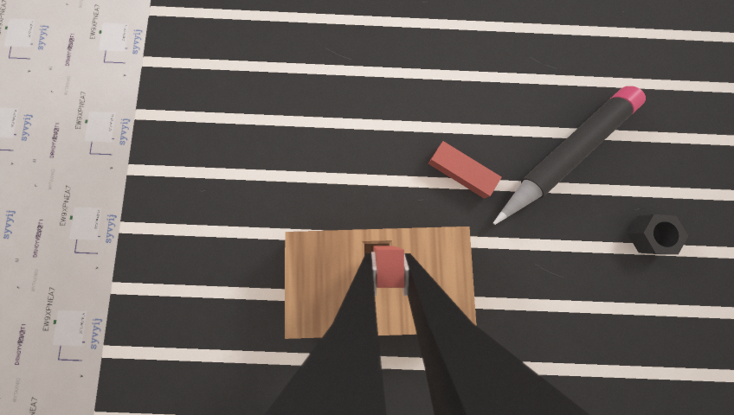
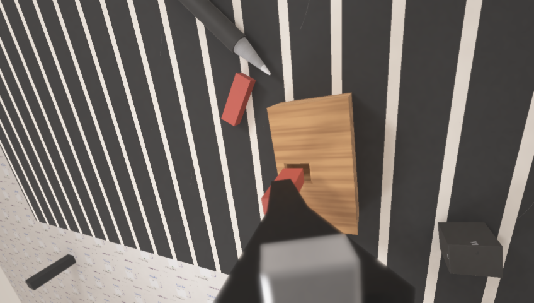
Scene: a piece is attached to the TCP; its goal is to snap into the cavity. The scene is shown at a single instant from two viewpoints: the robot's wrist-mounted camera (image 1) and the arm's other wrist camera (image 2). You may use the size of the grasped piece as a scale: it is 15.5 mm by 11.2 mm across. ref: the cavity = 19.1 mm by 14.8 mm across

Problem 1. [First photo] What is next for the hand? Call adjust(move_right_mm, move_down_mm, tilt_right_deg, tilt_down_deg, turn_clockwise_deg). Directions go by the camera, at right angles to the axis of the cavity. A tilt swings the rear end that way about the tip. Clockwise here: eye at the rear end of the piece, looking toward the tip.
adjust(-3.1, 0.3, 0, -2, -2)
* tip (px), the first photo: (383, 260)
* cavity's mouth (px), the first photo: (377, 260)
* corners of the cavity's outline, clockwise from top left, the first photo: (364, 243), (389, 243), (390, 276), (365, 277)
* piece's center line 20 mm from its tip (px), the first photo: (386, 263)
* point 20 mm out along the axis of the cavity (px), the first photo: (379, 261)
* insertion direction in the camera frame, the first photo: [-0.01, 0.13, 0.99]
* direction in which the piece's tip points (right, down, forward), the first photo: [-0.01, 0.09, 1.00]
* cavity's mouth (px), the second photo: (298, 173)
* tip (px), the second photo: (293, 175)
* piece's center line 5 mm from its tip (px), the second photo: (292, 177)
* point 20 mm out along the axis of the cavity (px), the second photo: (290, 184)
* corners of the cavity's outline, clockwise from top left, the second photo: (285, 164), (308, 164), (310, 181), (288, 181)
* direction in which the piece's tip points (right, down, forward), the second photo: [0.34, -0.33, 0.88]
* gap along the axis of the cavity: 10.6 mm
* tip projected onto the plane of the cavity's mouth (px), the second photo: (297, 169)
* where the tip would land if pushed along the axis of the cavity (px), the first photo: (382, 259)
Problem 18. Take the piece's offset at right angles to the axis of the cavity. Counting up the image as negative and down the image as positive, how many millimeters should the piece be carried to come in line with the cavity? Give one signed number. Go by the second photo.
+3.0 mm
